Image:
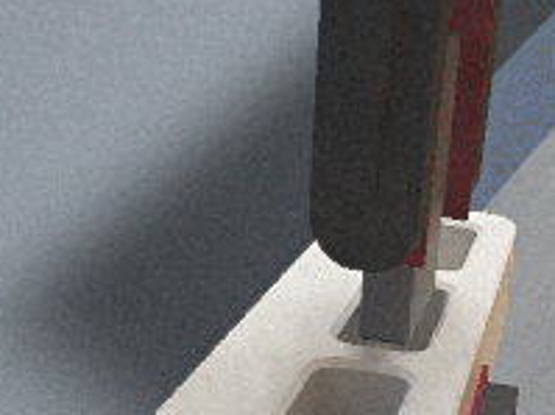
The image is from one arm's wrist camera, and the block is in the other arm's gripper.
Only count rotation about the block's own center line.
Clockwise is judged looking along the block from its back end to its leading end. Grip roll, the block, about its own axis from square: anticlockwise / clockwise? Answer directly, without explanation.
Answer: anticlockwise
